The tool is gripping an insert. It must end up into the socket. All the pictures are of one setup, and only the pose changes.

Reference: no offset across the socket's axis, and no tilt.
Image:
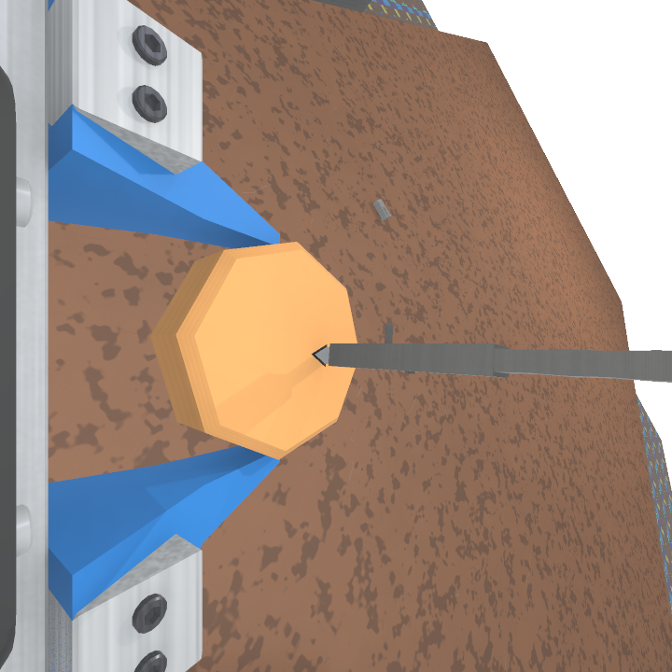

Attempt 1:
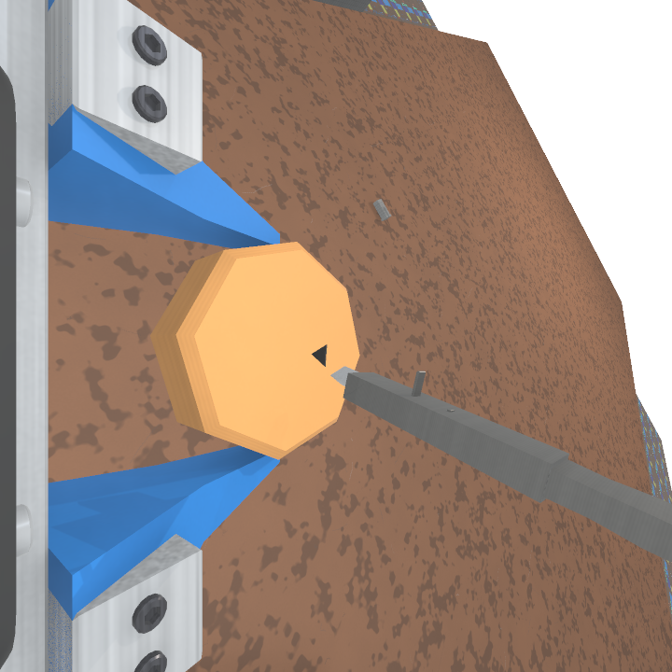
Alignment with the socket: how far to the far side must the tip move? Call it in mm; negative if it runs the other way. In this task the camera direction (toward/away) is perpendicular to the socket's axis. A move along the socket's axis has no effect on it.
4.7
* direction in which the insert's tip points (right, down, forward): [-0.66, -0.22, 0.72]

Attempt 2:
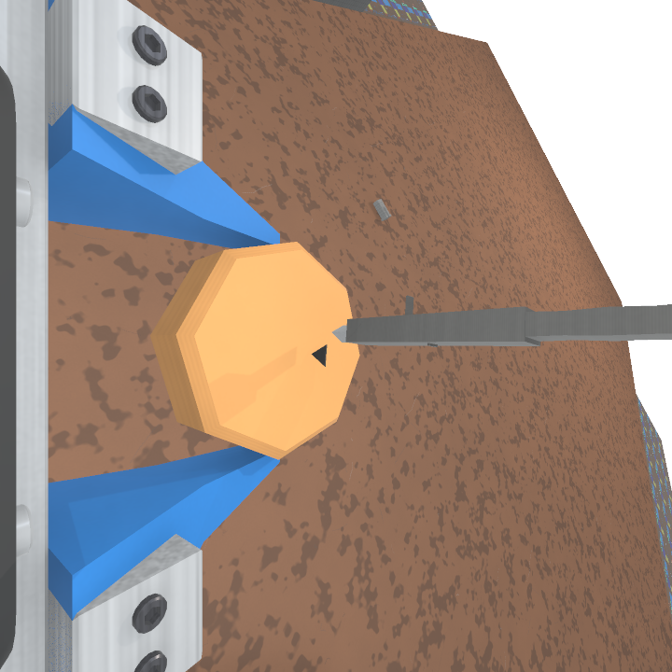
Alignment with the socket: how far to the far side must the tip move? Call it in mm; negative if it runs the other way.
-0.9
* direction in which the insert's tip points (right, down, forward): [-0.70, 0.02, 0.71]
